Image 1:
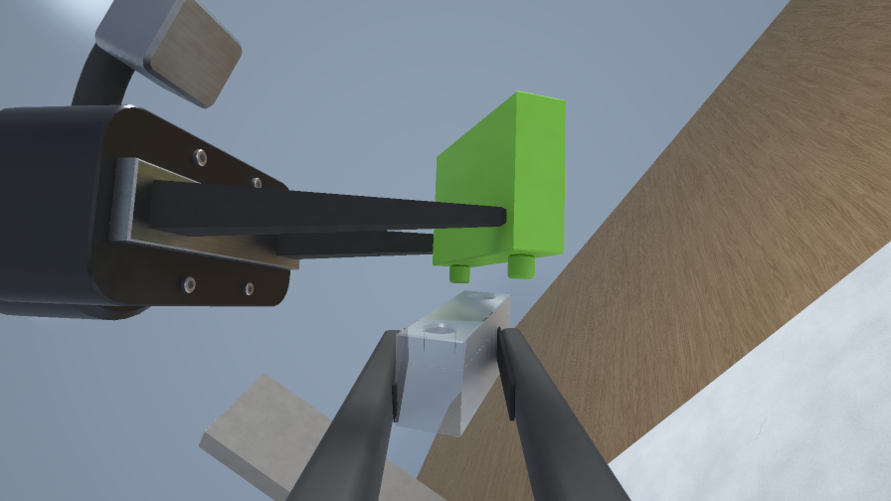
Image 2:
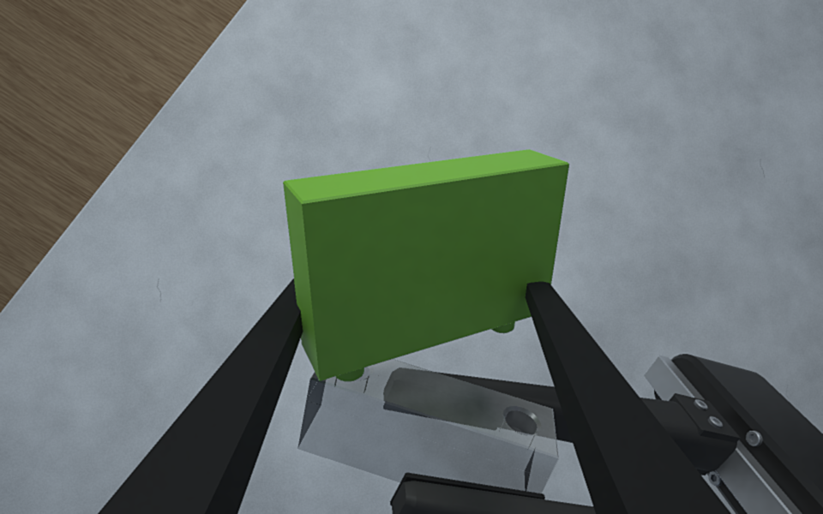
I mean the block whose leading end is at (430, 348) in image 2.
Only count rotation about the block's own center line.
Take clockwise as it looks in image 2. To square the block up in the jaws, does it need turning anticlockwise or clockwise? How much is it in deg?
28° clockwise
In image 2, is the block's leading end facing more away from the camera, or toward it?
Away
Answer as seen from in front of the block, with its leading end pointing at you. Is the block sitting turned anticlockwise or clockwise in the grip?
Clockwise
